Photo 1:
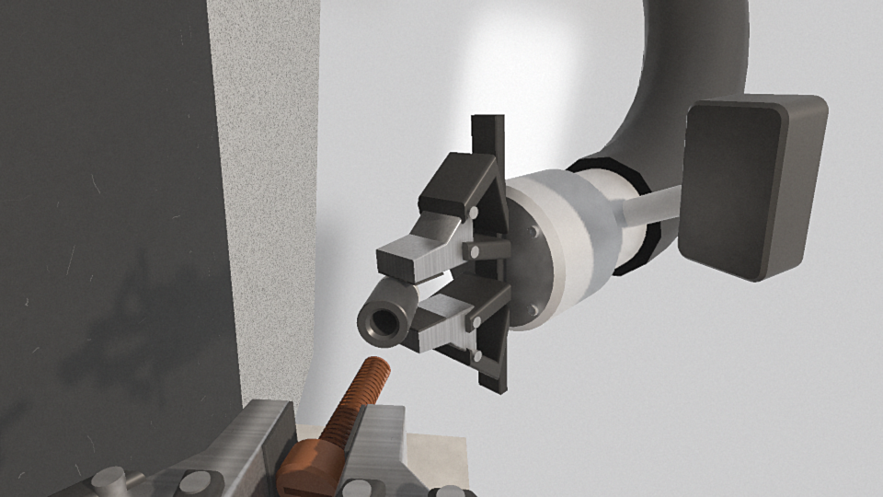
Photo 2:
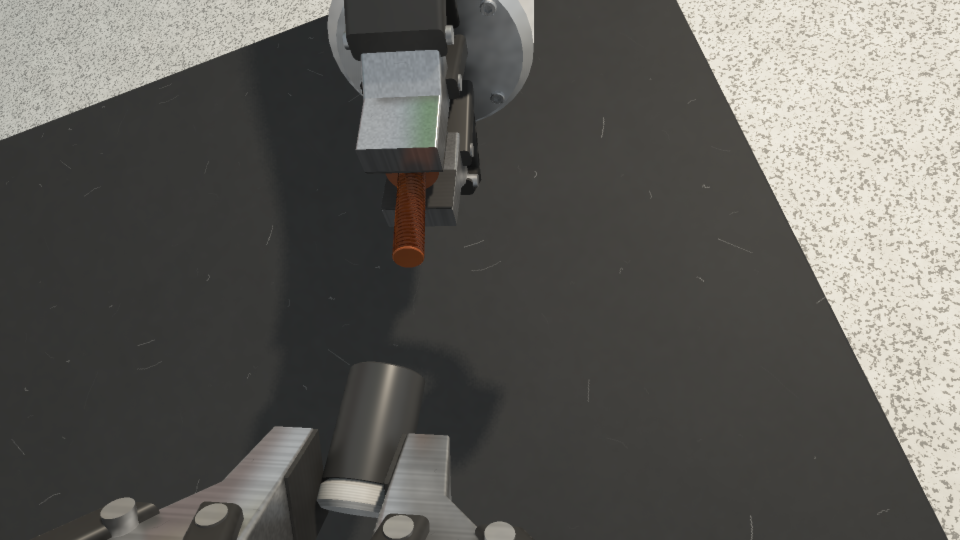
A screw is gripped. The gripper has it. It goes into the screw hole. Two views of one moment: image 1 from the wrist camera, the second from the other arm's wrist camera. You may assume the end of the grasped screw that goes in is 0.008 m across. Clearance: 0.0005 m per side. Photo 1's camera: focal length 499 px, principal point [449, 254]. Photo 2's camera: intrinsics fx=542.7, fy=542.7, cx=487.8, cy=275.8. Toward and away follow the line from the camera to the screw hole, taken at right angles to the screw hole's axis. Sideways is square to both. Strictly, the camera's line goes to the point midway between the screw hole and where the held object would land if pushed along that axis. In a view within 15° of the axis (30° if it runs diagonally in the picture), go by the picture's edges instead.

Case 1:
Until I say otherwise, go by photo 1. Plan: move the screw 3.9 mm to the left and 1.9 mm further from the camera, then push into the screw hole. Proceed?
Not yet. Swing the screw's back end 3° to the right and 14° nearer to the camera, pivoting on its tip. Then make that move, and push it straight in.
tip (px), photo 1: [377, 367]
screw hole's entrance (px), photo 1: [382, 324]
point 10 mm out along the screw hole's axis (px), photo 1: [375, 337]
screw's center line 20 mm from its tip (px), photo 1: [347, 421]
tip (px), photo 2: [408, 258]
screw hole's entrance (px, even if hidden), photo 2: [388, 374]
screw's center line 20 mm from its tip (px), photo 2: [410, 201]
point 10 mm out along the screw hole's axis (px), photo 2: [396, 334]
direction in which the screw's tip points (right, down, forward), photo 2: [0.06, 0.78, -0.63]
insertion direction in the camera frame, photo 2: [-0.12, 0.87, -0.49]
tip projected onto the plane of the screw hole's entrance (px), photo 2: [383, 368]
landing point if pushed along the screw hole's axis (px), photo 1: [395, 324]
